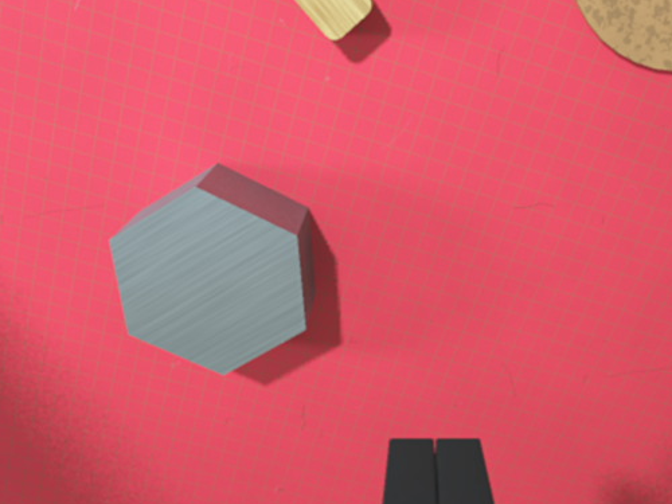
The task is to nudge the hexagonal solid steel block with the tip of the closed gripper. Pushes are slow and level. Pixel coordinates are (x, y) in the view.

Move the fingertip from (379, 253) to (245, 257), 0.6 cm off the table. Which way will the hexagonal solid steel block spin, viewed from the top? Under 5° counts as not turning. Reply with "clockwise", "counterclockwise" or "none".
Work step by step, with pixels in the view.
In the view, it goes mostly left.
The center of mass is at (220, 269). Projected to the push's height, it's at (226, 258).
The push's line passes through the center of mass.
Pushing left, through the center of mass, slides it with almost no turn.
Answer: none
